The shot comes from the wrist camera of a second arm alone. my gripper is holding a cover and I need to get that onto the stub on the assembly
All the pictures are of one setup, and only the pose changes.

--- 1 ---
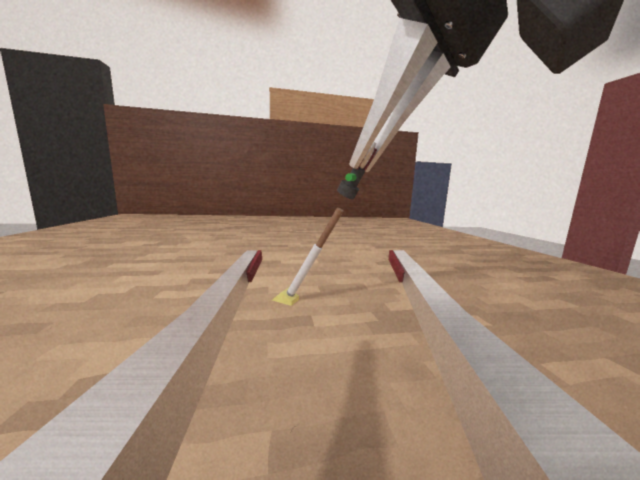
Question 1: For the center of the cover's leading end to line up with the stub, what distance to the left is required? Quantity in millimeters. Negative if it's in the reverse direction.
-3

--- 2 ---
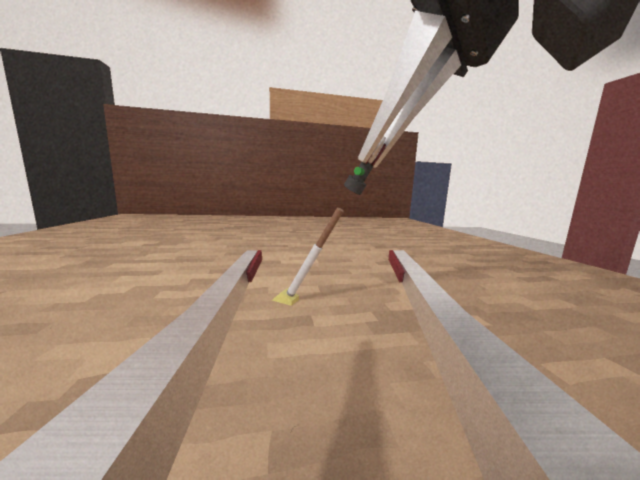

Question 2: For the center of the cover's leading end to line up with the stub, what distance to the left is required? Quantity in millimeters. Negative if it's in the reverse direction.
0

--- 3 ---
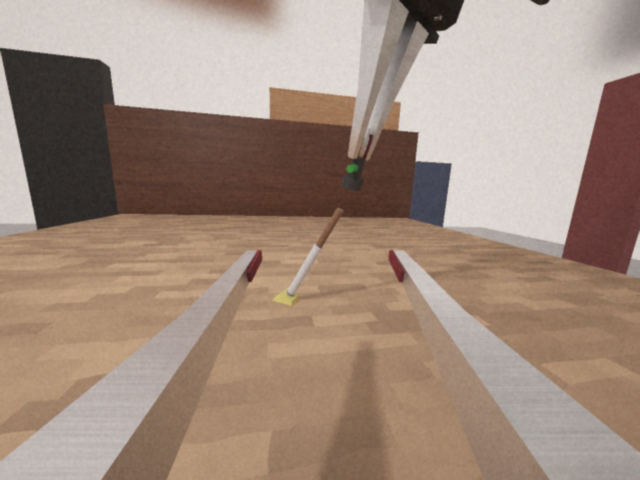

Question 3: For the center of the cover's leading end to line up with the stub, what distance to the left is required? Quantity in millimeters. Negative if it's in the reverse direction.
-2

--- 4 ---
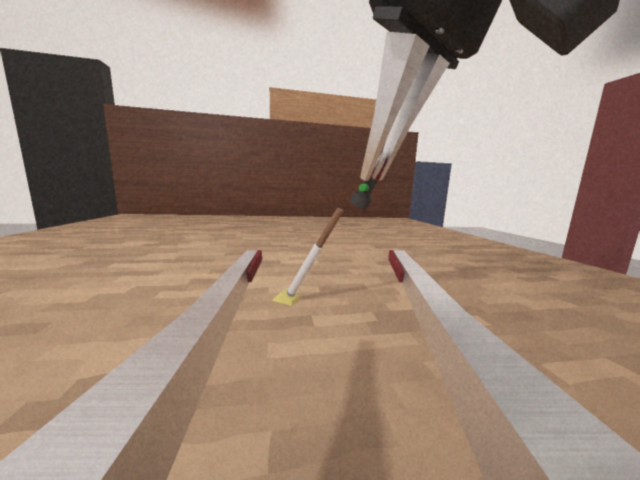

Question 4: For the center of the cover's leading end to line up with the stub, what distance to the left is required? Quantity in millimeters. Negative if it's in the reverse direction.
12

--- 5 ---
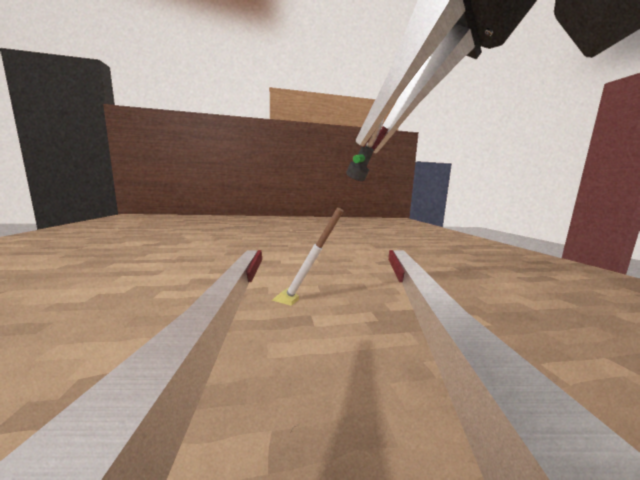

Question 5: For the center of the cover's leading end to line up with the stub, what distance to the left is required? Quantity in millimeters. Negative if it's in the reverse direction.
-4

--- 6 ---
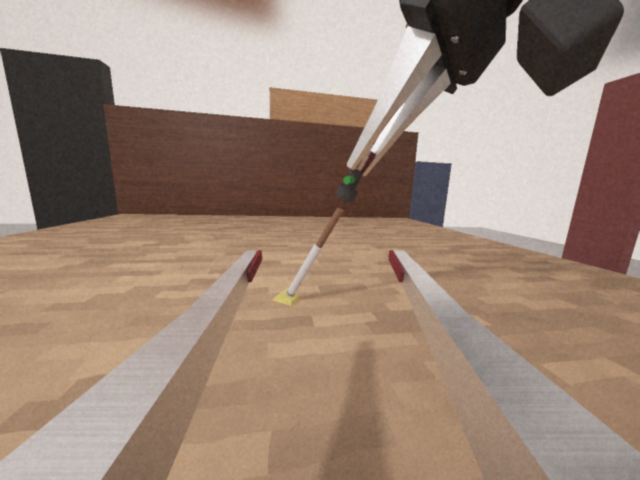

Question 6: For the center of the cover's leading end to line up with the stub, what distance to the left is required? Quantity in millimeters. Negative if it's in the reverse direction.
-2

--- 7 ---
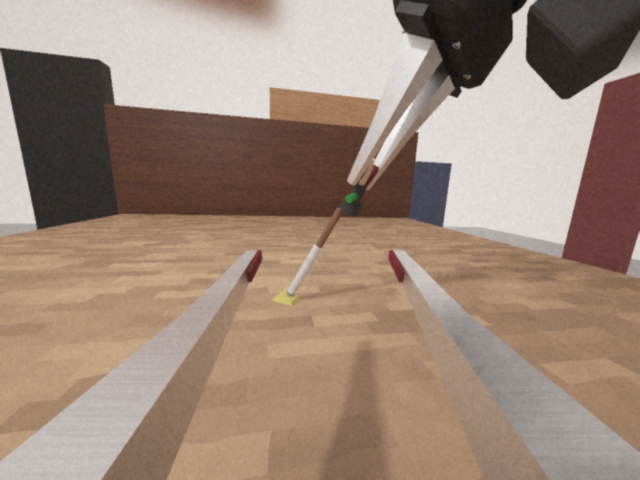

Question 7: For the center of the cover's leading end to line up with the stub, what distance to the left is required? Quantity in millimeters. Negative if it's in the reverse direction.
7

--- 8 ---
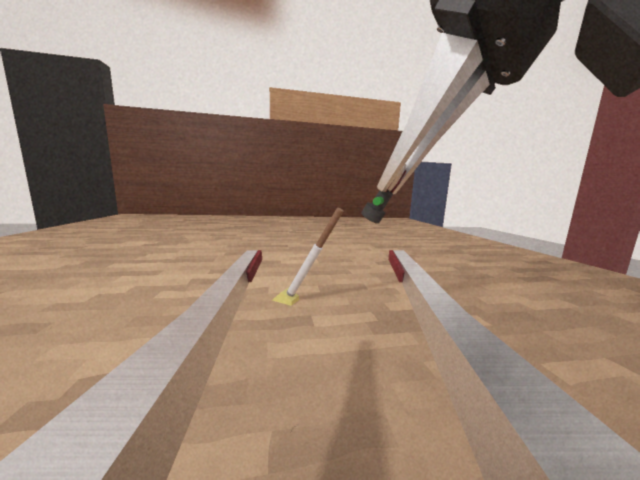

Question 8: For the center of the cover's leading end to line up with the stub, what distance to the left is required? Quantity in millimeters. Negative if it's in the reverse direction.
26
